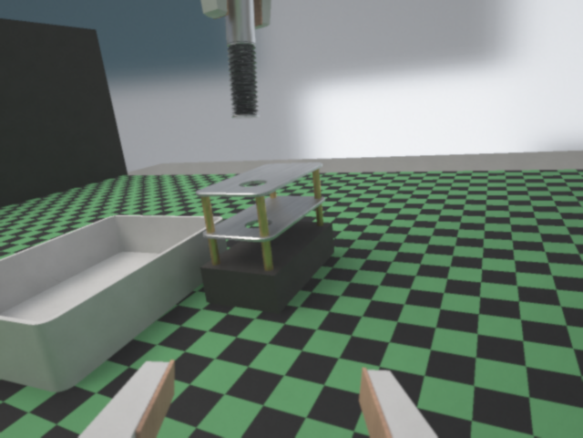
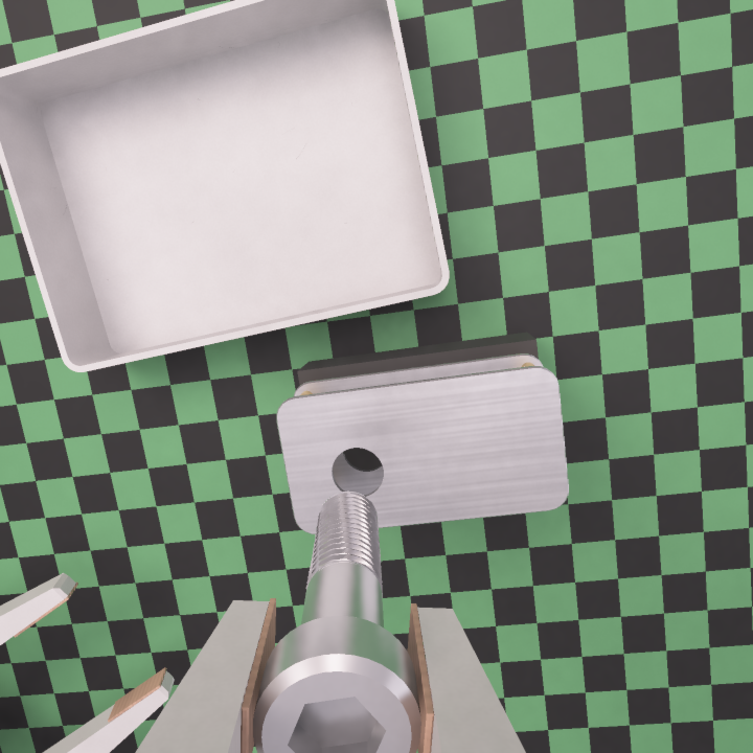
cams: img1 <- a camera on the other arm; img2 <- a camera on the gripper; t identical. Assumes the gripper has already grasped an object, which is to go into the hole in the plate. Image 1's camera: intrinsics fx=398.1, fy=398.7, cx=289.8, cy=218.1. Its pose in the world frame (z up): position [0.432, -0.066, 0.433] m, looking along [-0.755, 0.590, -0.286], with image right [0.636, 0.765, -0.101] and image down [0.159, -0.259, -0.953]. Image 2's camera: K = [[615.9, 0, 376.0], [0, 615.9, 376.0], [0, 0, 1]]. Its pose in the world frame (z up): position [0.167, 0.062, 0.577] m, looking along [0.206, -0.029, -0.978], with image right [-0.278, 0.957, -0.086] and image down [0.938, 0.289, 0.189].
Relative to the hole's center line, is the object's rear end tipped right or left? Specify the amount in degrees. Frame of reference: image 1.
4.3° right

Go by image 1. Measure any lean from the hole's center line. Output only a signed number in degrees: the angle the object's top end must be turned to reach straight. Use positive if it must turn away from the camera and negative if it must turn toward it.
-4.6

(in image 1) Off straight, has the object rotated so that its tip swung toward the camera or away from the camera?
Toward the camera

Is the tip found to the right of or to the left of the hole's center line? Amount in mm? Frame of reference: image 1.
0.5 mm right

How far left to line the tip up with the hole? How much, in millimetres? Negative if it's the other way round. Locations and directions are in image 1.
0.5

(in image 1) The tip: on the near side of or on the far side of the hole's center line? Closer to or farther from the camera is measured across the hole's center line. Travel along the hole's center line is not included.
Far side

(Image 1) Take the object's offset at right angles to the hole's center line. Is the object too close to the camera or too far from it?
Too far
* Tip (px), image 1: (245, 117)
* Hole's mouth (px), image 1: (253, 183)
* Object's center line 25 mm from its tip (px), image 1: (242, 70)
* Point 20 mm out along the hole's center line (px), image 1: (248, 149)
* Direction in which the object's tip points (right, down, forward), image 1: [0.04, 0.98, 0.20]
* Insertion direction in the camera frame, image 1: [0.10, 0.95, 0.29]
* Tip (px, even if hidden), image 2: (348, 518)
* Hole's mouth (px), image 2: (357, 472)
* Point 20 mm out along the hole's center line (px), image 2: (349, 496)
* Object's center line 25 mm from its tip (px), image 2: (345, 564)
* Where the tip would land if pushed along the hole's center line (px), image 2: (363, 470)
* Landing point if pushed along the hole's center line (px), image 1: (253, 182)

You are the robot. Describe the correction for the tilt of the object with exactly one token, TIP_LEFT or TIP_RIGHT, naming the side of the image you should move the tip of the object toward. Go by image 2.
TIP_RIGHT

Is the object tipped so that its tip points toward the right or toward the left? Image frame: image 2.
Its tip points toward the left.

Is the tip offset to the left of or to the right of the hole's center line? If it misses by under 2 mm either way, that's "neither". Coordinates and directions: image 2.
neither

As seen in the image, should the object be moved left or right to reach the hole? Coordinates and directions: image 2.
Left
